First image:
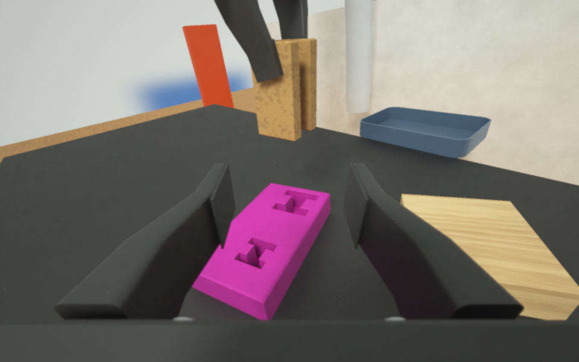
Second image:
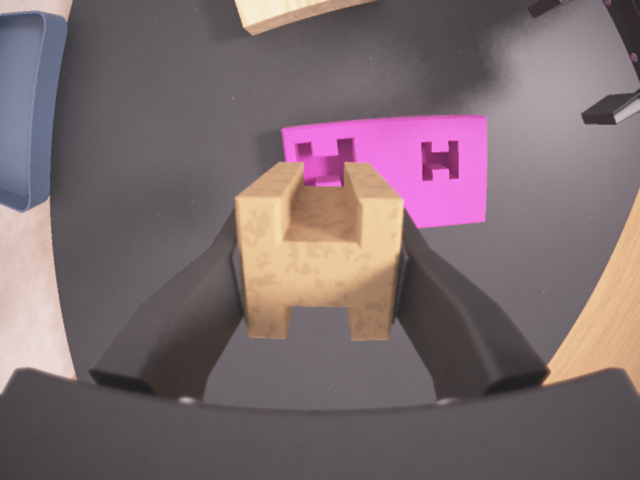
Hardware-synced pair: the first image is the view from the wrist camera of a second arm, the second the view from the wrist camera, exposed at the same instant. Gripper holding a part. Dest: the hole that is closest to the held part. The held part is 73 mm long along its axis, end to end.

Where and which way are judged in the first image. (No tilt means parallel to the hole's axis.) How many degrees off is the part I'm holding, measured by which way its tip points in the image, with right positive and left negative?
-3°

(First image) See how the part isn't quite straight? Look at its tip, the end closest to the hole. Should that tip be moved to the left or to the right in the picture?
Right

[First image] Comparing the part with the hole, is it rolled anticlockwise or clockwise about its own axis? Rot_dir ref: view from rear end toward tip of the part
clockwise

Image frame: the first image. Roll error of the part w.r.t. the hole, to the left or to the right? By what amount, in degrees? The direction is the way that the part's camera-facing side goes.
left, 6 deg

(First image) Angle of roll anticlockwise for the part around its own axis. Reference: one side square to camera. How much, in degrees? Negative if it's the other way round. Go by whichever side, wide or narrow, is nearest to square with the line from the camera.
-34
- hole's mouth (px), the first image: (295, 201)
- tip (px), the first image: (288, 131)
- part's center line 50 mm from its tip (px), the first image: (284, 73)
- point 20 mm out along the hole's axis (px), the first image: (294, 185)
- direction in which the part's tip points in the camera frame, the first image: [0.05, 0.85, 0.53]
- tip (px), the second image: (323, 204)
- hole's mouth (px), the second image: (326, 169)
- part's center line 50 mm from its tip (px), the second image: (320, 244)
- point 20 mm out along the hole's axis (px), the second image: (326, 176)
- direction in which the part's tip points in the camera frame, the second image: [0.03, -0.31, 0.95]
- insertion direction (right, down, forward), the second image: [0.02, -0.36, 0.93]
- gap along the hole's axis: 78.6 mm
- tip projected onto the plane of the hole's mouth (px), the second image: (325, 170)
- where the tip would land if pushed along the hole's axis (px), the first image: (295, 200)
